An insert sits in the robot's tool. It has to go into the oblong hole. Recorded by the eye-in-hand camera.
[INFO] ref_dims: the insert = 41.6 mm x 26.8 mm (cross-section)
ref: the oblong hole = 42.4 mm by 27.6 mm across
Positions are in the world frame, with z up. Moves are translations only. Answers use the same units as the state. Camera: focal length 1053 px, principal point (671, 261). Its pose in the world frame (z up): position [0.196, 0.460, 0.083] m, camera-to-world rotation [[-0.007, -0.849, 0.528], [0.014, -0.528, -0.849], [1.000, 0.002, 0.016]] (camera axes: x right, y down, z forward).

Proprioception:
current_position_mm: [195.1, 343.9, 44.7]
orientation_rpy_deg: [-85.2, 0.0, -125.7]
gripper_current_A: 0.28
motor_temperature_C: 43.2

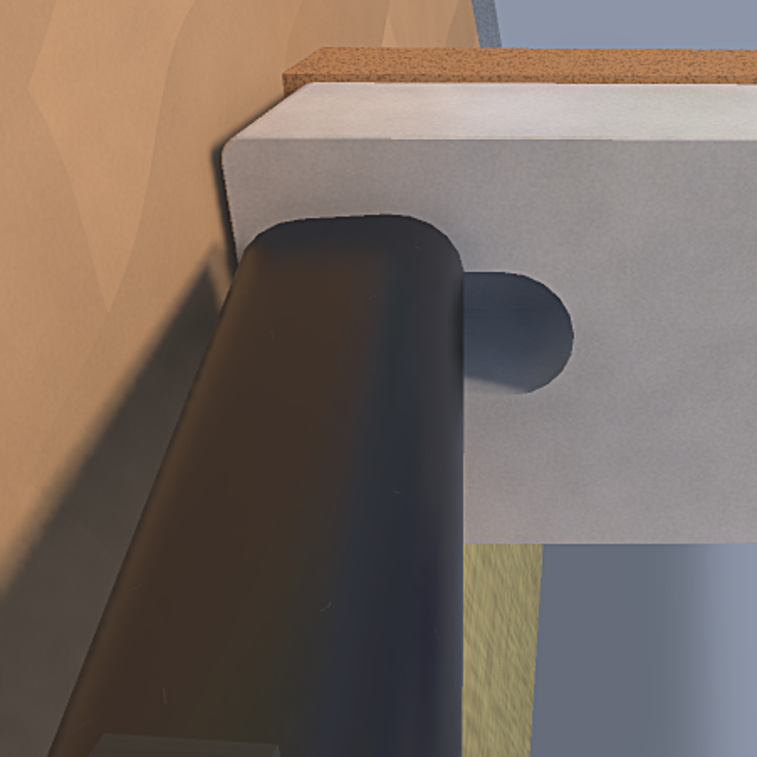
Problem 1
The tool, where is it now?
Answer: [195.1, 343.9, 44.7]
